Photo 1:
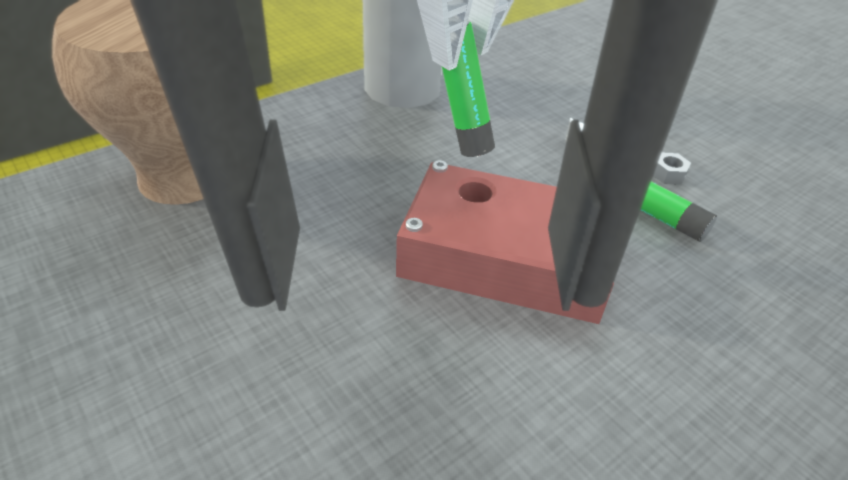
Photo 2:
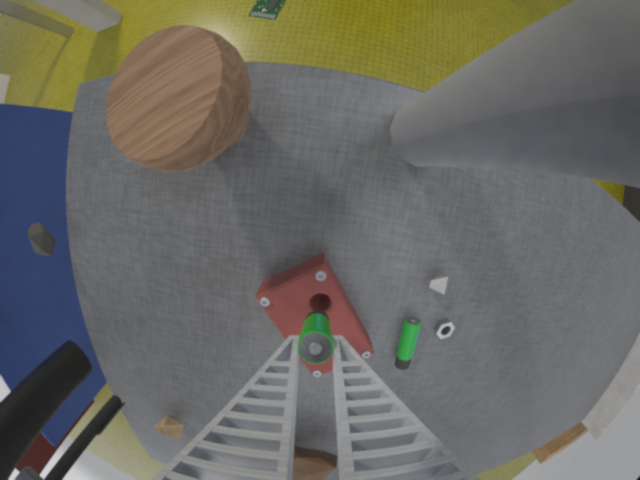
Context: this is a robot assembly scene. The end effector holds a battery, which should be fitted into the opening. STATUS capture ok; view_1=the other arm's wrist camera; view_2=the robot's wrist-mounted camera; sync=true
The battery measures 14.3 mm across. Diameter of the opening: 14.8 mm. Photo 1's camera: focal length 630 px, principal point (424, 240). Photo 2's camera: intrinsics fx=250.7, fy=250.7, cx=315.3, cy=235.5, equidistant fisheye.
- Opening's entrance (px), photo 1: (475, 189)
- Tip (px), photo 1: (478, 150)
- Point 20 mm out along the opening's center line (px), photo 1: (480, 151)
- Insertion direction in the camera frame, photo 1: [-0.05, 0.74, 0.68]
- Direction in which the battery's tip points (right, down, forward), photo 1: [0.23, 0.85, 0.47]
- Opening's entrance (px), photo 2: (320, 304)
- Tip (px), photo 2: (317, 321)
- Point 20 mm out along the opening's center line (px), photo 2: (320, 320)
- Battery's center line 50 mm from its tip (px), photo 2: (315, 347)
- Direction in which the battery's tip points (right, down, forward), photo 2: [0.02, 0.13, 0.99]
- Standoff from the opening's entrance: 21.3 mm
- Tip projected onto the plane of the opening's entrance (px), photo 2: (317, 304)
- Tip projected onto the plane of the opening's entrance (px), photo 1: (472, 191)

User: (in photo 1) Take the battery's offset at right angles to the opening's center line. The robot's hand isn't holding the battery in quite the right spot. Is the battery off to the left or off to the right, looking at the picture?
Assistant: It's off to the left.

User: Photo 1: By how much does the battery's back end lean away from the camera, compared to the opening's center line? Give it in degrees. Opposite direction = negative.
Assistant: +11.8

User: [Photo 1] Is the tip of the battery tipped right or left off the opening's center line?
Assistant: Right
